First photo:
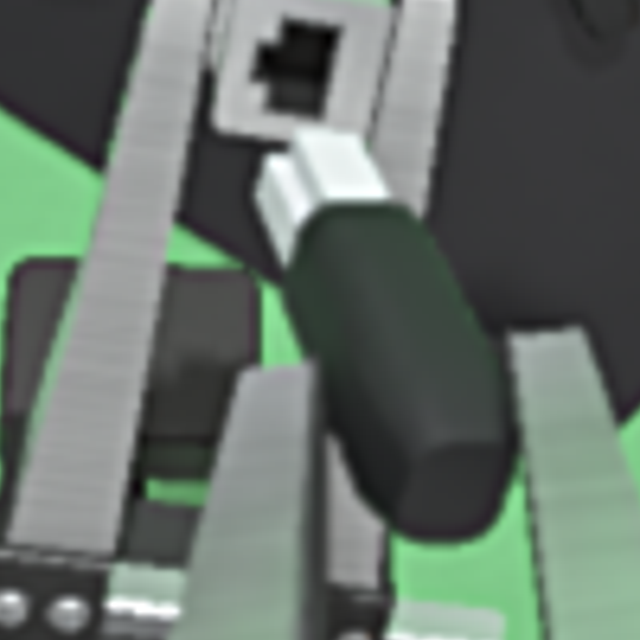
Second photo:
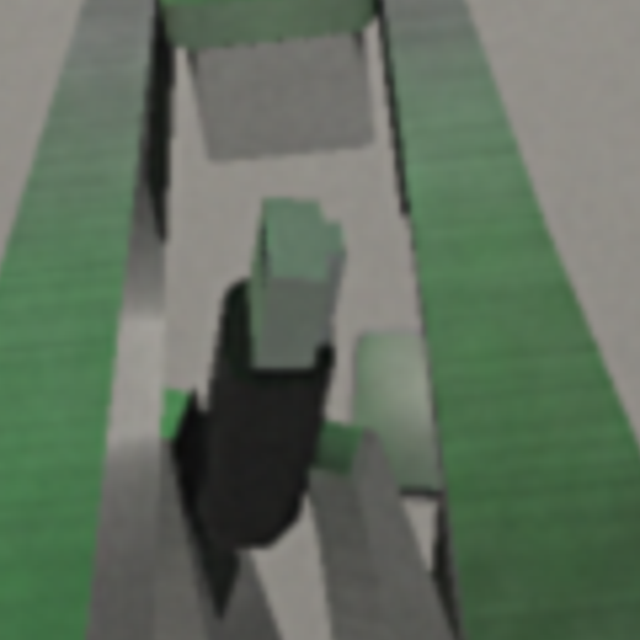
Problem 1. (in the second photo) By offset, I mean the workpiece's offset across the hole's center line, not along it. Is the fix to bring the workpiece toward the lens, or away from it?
Away from the lens, 3.0 mm.
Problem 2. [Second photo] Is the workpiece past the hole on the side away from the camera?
No
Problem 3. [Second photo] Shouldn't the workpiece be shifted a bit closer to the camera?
No
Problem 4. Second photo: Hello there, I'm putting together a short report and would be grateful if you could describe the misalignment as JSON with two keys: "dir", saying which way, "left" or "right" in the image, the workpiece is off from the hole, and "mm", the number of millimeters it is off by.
{"dir": "left", "mm": 1.5}
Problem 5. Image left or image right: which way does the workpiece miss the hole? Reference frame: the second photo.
Image left
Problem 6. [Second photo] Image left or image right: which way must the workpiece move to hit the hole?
Image right
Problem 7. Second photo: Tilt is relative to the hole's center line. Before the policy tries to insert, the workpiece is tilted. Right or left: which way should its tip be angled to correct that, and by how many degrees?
Left, 14 degrees
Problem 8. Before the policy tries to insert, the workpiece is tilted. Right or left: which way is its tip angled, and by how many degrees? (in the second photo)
Right, 14 degrees
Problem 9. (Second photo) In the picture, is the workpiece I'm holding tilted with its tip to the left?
No
